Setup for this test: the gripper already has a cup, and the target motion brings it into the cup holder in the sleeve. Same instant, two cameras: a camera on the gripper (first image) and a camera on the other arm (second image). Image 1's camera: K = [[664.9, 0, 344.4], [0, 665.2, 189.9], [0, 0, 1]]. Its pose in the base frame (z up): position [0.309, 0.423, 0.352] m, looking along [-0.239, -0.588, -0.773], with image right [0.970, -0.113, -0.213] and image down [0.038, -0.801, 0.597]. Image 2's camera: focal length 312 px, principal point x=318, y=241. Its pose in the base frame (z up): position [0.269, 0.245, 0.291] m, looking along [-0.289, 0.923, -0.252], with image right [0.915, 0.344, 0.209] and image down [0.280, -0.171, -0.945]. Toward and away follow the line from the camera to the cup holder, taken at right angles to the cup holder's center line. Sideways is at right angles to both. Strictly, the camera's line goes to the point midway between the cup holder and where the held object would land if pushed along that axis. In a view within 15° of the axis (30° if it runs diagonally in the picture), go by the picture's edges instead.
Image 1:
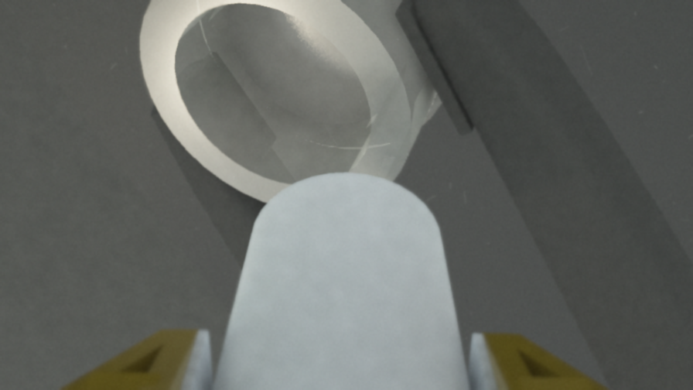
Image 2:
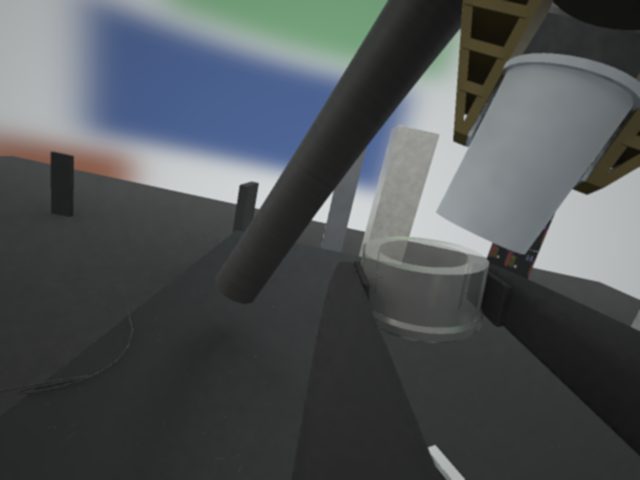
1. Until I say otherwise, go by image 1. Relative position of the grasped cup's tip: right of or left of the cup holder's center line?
Right
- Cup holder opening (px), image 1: x=269, y=103
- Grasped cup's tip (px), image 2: x=478, y=231

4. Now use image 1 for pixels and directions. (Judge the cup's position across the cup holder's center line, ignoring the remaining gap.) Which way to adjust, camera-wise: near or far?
Near.
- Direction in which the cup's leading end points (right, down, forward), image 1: [0.02, -0.60, 0.80]
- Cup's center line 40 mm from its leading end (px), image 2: x=554, y=105
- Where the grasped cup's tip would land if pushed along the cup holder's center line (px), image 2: x=470, y=271

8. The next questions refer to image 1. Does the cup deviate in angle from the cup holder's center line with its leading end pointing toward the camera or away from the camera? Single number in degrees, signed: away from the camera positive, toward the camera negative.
15

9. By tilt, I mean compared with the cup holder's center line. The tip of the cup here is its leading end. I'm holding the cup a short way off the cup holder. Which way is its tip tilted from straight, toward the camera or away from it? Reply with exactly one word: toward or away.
away
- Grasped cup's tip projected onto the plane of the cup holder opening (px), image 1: x=375, y=190
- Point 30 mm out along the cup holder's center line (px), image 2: x=432, y=174
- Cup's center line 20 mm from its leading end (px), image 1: x=343, y=355
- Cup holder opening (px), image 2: x=422, y=252
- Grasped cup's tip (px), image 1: x=346, y=249
